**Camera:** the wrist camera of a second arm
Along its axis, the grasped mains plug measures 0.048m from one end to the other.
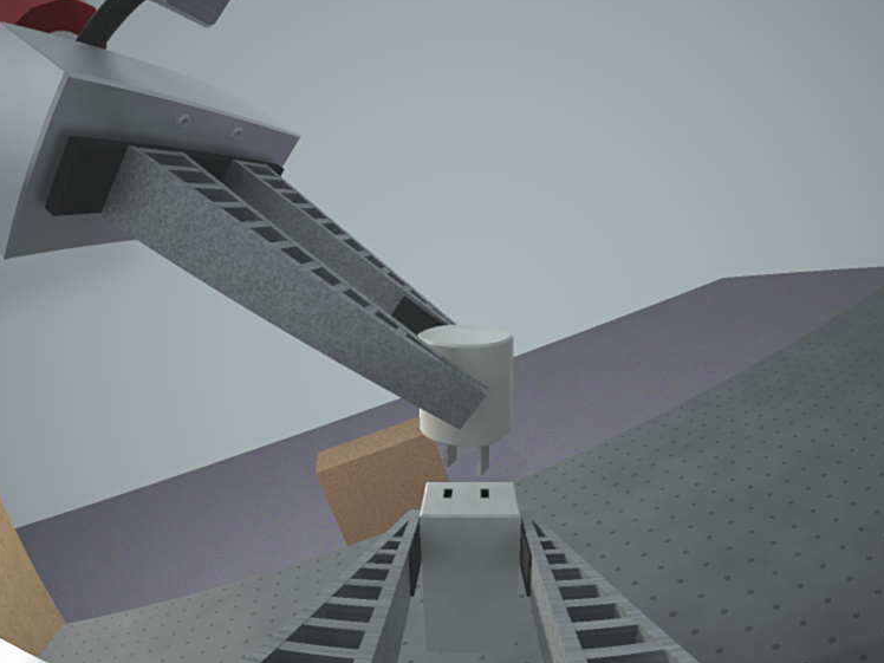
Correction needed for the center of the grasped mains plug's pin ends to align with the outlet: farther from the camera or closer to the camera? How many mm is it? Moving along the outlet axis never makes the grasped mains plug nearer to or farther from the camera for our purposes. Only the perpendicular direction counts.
Closer, 3.1 mm

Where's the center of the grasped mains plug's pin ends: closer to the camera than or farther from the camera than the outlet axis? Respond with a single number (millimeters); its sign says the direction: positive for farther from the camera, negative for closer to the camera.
3.1

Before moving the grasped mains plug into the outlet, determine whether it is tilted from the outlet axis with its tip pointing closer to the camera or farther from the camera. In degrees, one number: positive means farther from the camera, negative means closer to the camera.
6

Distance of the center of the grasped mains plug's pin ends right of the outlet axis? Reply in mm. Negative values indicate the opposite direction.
0.1

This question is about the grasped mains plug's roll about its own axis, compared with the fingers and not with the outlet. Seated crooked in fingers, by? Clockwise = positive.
+21°

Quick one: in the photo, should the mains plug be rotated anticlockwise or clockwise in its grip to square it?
It should be rotated anticlockwise in its grip.

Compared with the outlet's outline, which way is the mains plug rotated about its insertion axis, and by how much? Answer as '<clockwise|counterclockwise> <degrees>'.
clockwise 28
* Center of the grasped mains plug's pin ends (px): (466, 468)
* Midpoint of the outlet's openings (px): (466, 493)
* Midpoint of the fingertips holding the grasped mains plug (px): (479, 389)
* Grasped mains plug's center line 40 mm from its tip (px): (465, 356)
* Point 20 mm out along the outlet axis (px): (466, 439)
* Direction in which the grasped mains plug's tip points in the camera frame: [0.01, 0.97, 0.24]
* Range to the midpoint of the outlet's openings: 17.4 cm
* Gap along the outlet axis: 8.3 mm
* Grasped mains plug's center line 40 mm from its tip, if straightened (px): (466, 353)
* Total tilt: 6°
